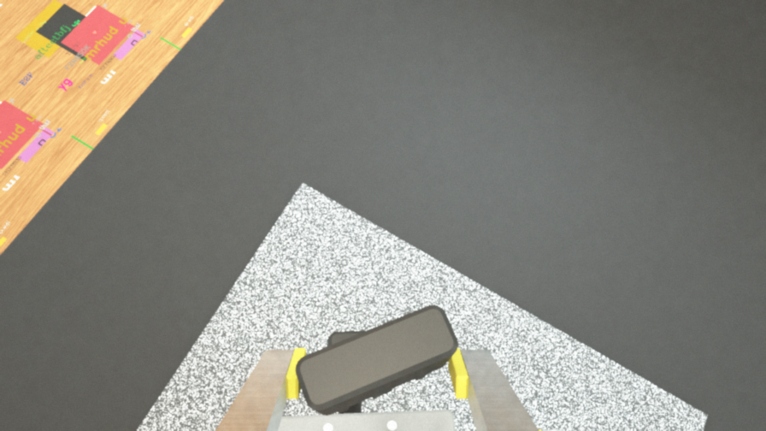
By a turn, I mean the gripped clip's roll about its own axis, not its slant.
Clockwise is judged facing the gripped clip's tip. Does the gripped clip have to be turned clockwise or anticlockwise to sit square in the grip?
Anticlockwise
